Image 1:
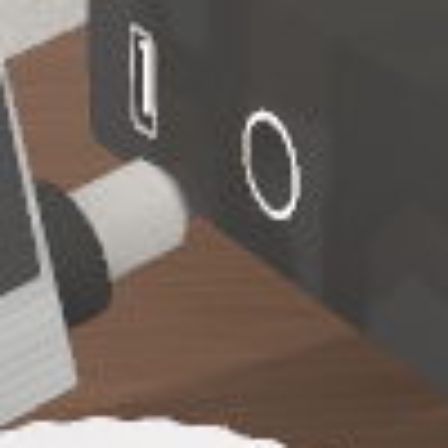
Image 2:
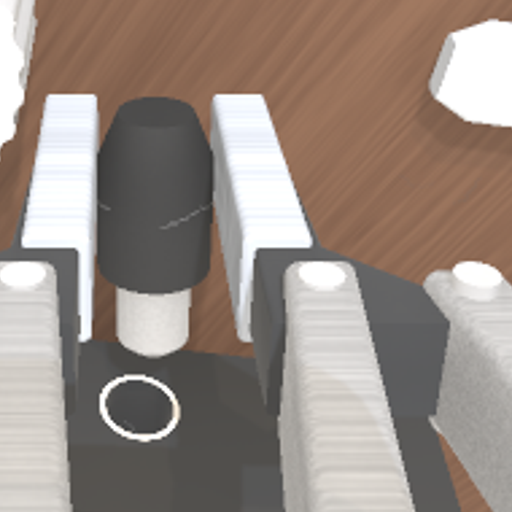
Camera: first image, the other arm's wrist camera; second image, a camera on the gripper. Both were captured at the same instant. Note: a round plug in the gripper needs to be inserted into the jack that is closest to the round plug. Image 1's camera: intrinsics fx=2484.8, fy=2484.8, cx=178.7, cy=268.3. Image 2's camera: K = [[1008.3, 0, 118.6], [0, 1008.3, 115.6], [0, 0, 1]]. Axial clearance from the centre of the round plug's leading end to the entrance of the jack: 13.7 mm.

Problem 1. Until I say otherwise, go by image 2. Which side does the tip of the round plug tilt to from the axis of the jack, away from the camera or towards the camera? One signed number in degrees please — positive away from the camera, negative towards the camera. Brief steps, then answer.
Tip at (152, 341)
30 mm back along its center line: (155, 165)
If it were straight, that would be at (188, 187)
The difference has a component of 18.6 px away from the camera
At about 4.28 px/mm, that's 18.6 / 4.28 = 4.3 mm
Its tail end leans asin(4.3 / 30) = 8° that way, so its tip points towards the camera
Final answer: -8
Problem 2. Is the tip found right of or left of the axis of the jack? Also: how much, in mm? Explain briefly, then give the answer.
Tip at (152, 341), jack at (139, 406)
Gap along the axis ≈ 13.7 mm
Pushed straight in, it lands at (138, 401)
Its miss has a component of 1.9 px left
Scale that way ≈ 6.29 px/mm
Offset = 1.9 / 6.29 = 0.3 mm
Final answer: Left, 0.3 mm
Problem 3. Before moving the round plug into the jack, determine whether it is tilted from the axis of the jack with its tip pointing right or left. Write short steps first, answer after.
Tip at (152, 341)
30 mm back along its center line: (155, 165)
If it were straight, that would be at (188, 187)
The difference has a component of 37.2 px left
At about 7.24 px/mm, that's 37.2 / 7.24 = 5.1 mm
Its tail end leans asin(5.1 / 30) = 10° that way, so its tip points right
Final answer: Right
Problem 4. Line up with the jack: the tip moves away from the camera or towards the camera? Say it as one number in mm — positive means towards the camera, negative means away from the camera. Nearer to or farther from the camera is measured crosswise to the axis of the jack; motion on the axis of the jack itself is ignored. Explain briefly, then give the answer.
Image 2: tip at (152, 341), jack at (139, 406)
Image 1: tip at (167, 197), jack at (270, 165)
Let g be the gap along the axis, d the offset away from image 2's camera, and s the offset to the right in image 2
s ≈ -0.3 mm
In image 2 it looks 9.8 mm out along the axis: 0.66 g + 0.75 d = 9.8
In image 1 it looks 1.1 mm across the axis (down is positive): 0.81 d - 0.58 s = 1.1
Solving: g = 13.5 mm, d = 1.1 mm
Final answer: 1.1
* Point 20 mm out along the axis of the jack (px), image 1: (116, 199)
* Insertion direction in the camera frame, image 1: [0.89, -0.21, 0.41]
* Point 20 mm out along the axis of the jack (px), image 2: (160, 317)
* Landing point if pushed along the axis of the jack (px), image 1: (271, 174)
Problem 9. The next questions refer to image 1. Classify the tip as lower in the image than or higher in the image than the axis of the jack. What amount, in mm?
Lower, 1.1 mm
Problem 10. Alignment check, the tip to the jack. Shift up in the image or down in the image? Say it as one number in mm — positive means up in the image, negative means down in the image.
1.1
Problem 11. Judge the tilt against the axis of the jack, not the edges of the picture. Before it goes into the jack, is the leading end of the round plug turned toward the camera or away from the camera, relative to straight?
away
